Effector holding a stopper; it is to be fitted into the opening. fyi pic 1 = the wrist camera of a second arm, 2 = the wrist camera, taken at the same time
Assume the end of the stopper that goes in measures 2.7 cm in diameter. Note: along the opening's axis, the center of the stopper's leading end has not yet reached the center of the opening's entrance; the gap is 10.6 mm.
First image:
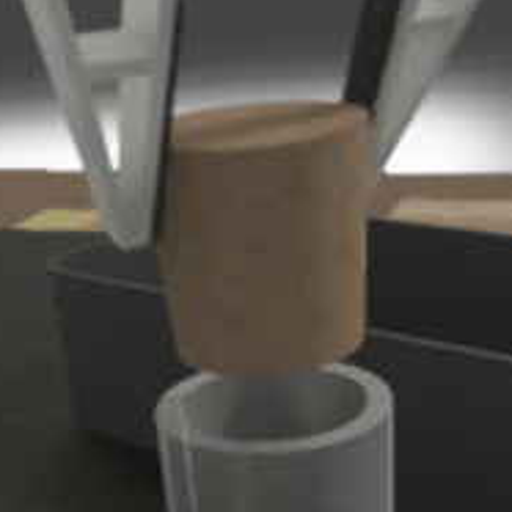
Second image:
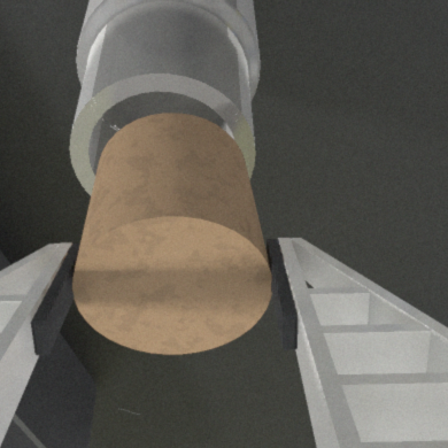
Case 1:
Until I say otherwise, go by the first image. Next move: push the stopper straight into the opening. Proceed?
No. Move the stopper 4.2 mm farther from the camera. Then guide it straight in.

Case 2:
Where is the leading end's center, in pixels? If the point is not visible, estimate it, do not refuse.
[270, 340]

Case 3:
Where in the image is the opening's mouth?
[273, 401]

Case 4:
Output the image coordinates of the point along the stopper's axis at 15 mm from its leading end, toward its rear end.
[259, 226]

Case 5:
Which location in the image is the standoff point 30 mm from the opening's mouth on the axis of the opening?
[259, 182]

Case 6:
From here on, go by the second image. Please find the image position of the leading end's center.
[172, 177]

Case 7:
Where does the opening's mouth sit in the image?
[163, 157]

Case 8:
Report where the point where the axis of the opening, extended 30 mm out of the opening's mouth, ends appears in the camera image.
[155, 271]

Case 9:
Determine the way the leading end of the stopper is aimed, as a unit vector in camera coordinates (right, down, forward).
[-0.04, -0.71, 0.70]

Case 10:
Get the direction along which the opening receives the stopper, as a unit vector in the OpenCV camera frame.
[-0.01, -0.71, 0.70]

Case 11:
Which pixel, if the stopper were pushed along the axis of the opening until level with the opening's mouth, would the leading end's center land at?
[174, 141]

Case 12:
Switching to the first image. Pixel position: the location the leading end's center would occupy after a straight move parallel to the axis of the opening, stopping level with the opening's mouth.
[275, 413]
